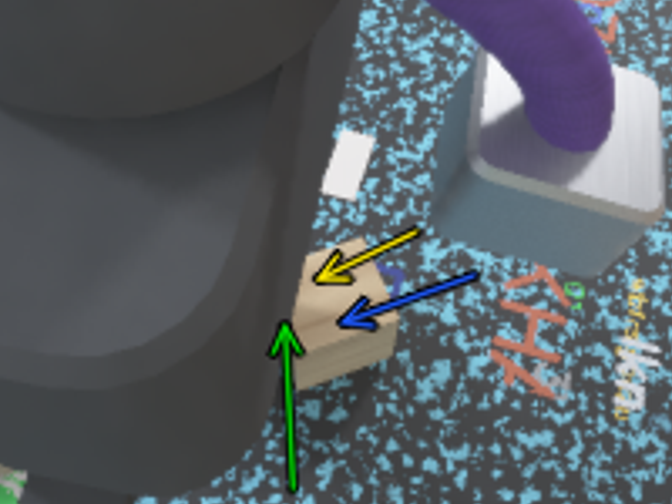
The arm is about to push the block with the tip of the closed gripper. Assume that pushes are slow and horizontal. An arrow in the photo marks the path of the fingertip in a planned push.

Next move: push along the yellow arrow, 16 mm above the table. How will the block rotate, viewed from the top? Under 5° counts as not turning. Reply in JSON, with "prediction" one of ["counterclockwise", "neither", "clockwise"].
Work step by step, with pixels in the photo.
The push goes from (416, 231) to (319, 278).
In the photo, it goes mostly left.
The center of mass is at (329, 314).
The push's line passes above the center of mass.
Pushing left, above the center of mass, turns it counterclockwise.
Answer: {"prediction": "counterclockwise"}
